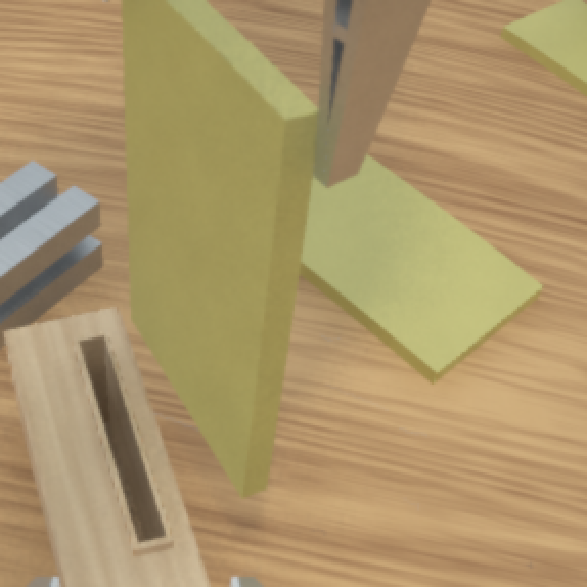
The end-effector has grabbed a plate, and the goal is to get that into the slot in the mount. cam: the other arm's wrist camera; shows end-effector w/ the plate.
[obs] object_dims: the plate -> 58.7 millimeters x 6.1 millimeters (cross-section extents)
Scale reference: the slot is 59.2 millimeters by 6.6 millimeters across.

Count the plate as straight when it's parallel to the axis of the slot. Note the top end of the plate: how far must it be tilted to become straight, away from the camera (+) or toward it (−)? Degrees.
-4°
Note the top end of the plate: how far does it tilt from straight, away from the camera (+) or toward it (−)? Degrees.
4°
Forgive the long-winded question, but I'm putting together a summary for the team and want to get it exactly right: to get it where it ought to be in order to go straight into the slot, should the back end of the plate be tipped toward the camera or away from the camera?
Toward
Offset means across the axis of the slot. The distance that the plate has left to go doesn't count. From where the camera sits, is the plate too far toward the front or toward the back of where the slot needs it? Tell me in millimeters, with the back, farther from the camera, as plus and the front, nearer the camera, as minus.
+3.4 mm
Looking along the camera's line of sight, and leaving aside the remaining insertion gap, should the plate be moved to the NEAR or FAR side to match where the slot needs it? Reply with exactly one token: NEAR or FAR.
NEAR
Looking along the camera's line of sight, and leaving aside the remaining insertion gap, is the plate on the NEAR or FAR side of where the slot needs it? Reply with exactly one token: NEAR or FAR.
FAR
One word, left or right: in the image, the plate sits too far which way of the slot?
right
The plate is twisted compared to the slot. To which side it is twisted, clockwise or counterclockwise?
Counterclockwise
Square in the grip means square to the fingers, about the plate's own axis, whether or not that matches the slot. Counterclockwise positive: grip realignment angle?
+9°
